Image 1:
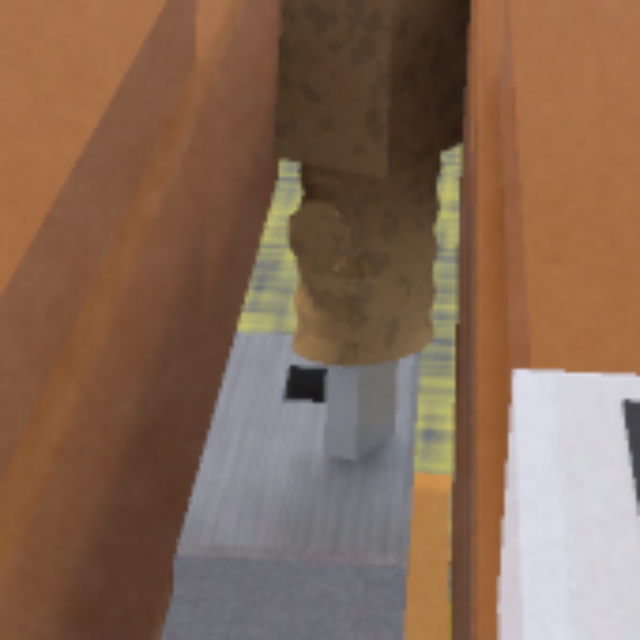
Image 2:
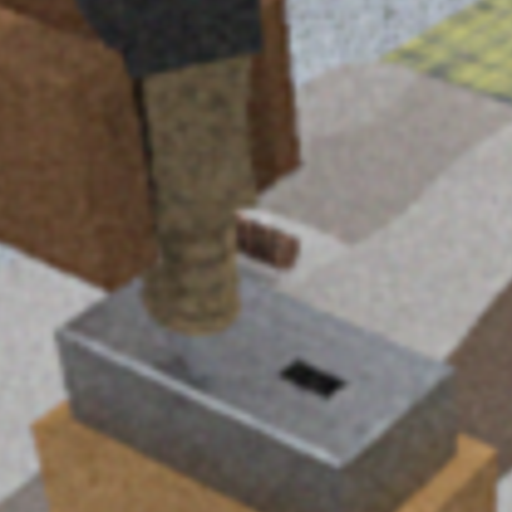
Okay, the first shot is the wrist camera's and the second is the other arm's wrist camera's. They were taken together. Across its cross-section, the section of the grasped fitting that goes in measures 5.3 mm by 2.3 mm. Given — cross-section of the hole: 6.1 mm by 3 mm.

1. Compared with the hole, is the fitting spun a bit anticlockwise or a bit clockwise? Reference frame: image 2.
clockwise

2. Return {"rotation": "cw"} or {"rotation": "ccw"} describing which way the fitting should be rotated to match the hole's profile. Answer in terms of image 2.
{"rotation": "ccw"}

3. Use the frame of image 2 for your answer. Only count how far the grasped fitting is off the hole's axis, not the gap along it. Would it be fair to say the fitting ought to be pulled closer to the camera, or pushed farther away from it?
pulled

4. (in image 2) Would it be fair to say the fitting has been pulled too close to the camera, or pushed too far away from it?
pushed

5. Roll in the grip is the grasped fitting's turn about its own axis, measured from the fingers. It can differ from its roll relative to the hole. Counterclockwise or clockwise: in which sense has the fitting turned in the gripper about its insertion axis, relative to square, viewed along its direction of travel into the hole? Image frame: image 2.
Clockwise

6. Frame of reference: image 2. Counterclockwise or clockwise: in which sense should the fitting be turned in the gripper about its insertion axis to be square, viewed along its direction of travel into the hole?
Counterclockwise

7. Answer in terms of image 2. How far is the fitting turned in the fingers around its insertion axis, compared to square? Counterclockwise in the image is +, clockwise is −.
-26°

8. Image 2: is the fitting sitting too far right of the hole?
no

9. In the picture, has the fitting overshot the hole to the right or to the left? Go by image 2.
It has overshot to the left.

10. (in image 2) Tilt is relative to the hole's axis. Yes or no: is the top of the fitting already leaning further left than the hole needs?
no

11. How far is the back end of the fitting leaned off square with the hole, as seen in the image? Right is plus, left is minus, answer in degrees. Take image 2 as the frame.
2°

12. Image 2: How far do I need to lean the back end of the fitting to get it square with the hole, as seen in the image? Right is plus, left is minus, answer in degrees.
-2°
